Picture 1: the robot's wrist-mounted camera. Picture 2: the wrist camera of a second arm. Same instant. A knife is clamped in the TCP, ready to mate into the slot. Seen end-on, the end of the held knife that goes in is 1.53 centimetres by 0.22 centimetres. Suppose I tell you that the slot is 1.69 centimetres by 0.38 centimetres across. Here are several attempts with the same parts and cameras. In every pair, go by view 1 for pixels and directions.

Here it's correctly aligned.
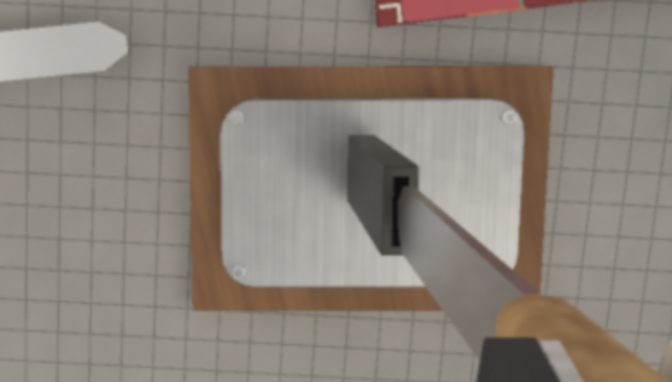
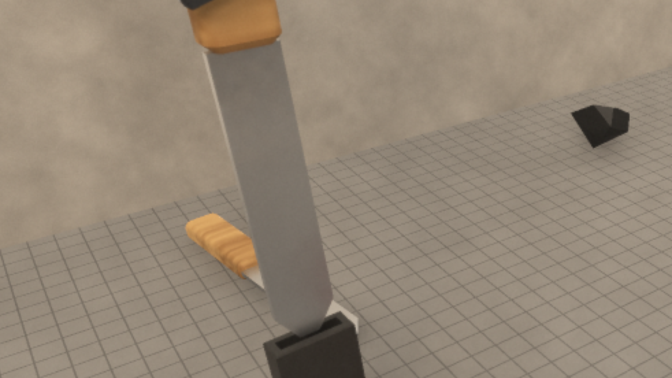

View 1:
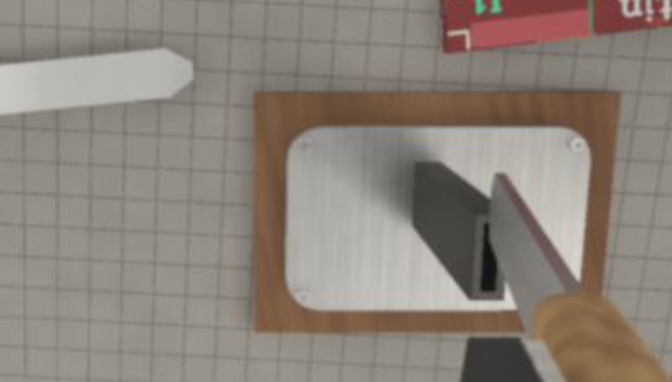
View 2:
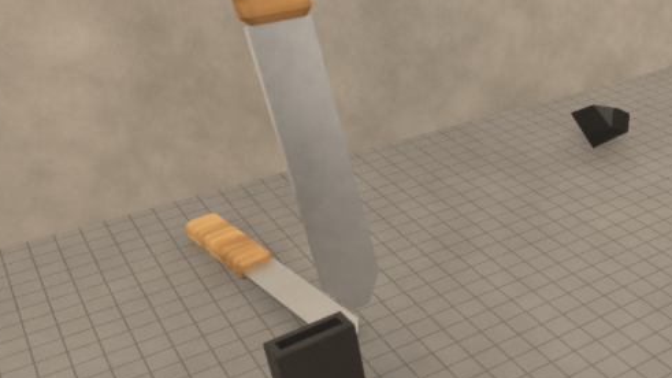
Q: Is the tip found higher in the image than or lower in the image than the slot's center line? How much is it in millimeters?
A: higher, 15 mm
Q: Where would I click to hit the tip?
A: [493, 198]

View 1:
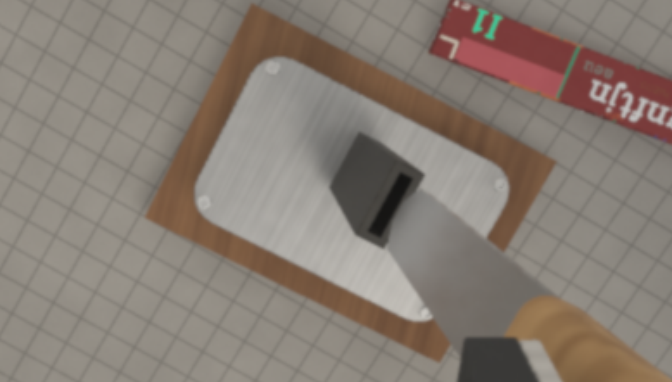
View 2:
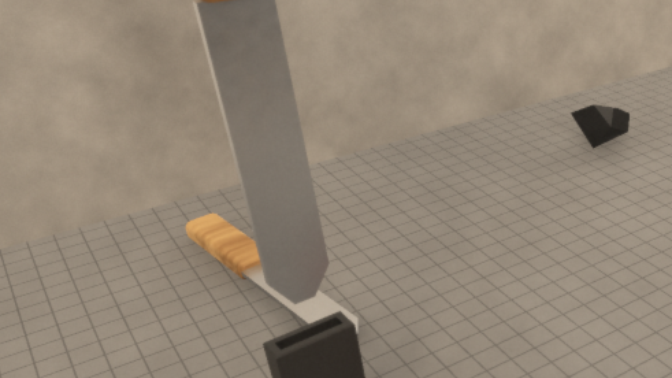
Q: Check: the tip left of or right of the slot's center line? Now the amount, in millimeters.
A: 0 mm
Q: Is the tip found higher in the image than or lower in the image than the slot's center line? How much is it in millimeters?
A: higher, 1 mm
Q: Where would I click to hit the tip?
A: [400, 212]

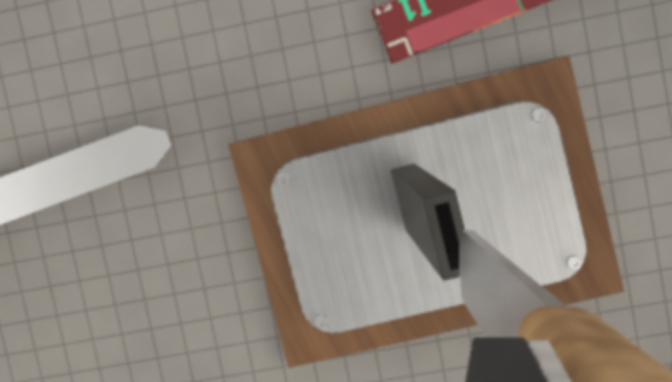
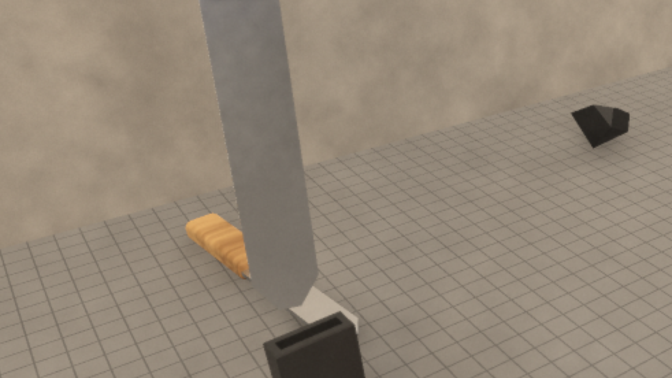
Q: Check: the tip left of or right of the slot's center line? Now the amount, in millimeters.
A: right, 1 mm
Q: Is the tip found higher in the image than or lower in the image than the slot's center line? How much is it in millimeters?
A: lower, 3 mm
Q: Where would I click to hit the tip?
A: [461, 258]
